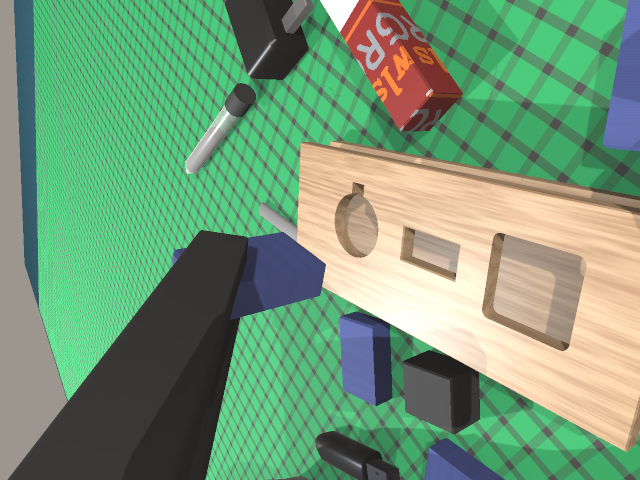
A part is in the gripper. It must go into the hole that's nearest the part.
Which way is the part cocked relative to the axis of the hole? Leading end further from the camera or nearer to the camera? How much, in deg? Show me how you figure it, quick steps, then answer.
If it were straight, the part would be seen about 56° from end-on
It's seen about 56° from end-on
Its tail end leans 56 - 56 = 0°
Answer: 0°
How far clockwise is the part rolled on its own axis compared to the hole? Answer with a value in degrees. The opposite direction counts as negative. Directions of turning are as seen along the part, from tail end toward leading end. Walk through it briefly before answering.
Across its leading end, its midline runs from (301,274) to (305,249)
Matched to the hole, that would run from (303,275) to (304,248)
So it's rolled about 10° clockwise
Answer: +10
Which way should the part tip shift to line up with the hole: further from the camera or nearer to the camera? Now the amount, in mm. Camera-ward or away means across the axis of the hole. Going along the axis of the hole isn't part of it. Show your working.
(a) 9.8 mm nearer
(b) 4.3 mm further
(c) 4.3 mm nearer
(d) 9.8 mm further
Leading end at (303,262), hole at (428,252)
Gap along the axis ≈ 39.0 mm
Pushed straight in, it lands at (401,241)
Its miss has a component of 23.3 px further from the camera
Scale that way ≈ 2.37 px/mm
Offset = 23.3 / 2.37 = 9.8 mm
Answer: a
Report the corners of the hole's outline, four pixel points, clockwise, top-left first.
(404,226), (459,245), (454,280), (401,259)
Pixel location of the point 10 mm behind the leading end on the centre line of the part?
(273,268)
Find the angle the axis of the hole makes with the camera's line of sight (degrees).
42
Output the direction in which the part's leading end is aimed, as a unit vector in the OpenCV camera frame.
[0.79, -0.14, 0.60]
